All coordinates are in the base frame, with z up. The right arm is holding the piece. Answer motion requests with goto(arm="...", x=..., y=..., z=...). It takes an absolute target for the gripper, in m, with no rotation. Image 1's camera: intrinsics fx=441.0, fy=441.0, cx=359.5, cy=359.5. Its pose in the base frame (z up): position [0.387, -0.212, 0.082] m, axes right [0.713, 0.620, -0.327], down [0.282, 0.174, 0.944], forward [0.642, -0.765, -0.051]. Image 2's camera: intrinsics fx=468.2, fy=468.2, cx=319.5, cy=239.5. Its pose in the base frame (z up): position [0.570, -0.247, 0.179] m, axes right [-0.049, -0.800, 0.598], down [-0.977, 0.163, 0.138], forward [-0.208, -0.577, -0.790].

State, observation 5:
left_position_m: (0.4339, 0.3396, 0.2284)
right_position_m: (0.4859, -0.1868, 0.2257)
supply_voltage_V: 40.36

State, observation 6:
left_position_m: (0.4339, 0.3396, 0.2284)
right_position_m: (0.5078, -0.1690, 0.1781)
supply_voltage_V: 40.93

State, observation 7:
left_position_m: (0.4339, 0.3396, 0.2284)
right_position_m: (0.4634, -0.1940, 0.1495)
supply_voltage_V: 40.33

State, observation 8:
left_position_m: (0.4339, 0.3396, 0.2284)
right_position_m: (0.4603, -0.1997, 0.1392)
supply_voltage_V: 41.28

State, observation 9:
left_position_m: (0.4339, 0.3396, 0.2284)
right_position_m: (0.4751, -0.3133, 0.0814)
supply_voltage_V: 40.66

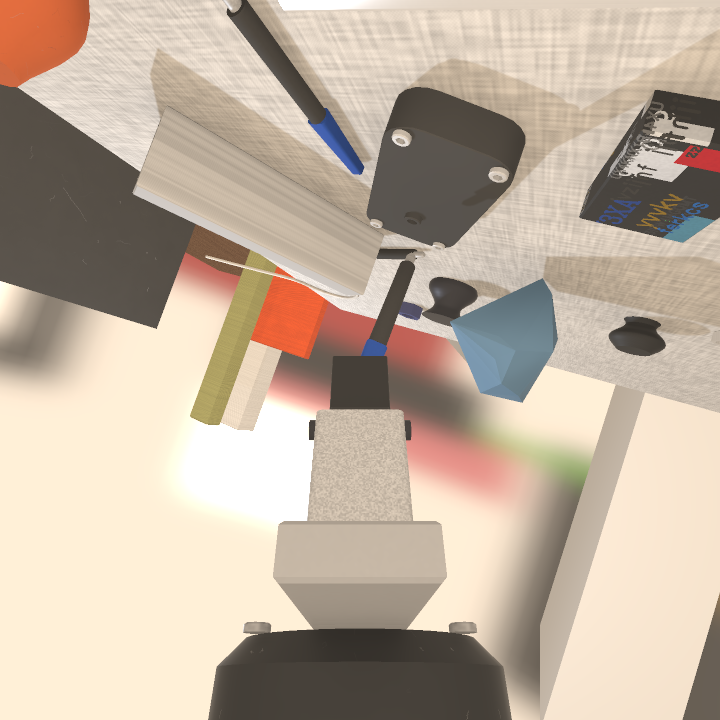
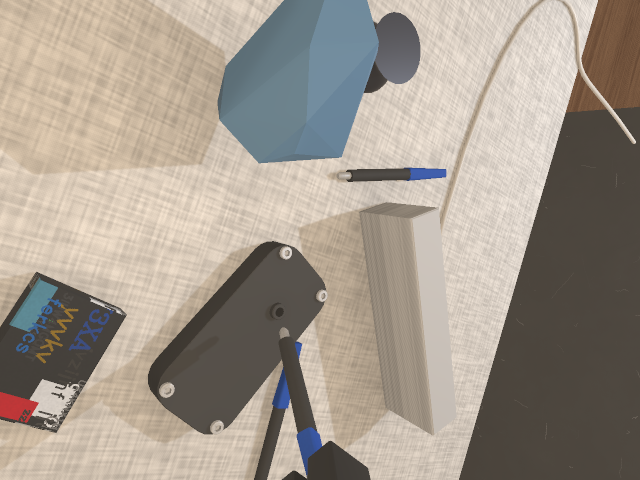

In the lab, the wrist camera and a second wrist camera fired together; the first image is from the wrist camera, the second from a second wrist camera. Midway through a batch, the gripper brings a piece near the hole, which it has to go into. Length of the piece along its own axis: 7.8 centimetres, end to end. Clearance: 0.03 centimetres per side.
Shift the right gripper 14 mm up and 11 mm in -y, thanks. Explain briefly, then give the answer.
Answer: Now at (0.4751, -0.3133, 0.0814)
Move by (0.0000, -0.0110, 0.0140)
x: 0.4751 + 0.0000 = 0.4751
y: -0.3133 - 0.0110 = -0.3243
z: 0.0814 + 0.0140 = 0.0954
Answer: goto(arm="right", x=0.4751, y=-0.3243, z=0.0954)

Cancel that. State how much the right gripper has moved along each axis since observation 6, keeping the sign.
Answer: (-0.0327, -0.1443, -0.0967)

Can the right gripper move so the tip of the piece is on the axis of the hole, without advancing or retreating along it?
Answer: goto(arm="right", x=0.4762, y=-0.3209, z=0.0814)
